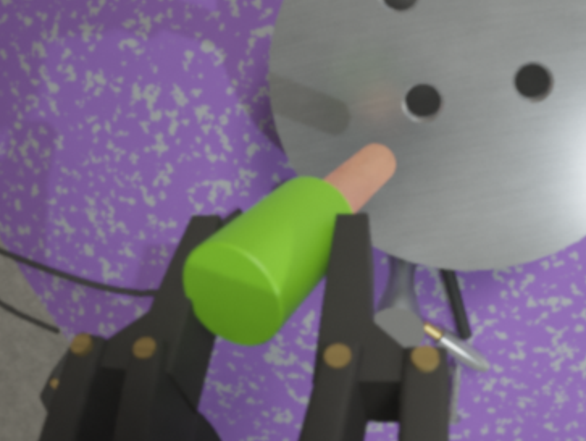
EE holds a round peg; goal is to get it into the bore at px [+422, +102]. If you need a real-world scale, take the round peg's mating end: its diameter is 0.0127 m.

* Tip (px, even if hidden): (377, 161)
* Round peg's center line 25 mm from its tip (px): (349, 186)
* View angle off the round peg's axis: 25°
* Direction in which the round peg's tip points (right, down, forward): [0.24, -0.42, 0.88]
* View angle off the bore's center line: 12°

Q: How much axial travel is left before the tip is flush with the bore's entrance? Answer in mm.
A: Can't tell exactly from nearly end-on: roughly 15 to 37 mm. A side view would settle it.
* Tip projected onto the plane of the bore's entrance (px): (383, 142)
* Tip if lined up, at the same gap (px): (421, 116)

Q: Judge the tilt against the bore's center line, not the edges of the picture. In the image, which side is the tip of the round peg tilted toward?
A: Right

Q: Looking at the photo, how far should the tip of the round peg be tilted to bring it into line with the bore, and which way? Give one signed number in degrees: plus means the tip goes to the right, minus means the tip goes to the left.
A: -14°

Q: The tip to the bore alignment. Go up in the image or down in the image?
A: Up

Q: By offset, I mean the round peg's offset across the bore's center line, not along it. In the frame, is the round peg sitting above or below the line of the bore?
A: Below

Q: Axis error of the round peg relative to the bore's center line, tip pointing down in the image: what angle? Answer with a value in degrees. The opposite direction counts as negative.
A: 1
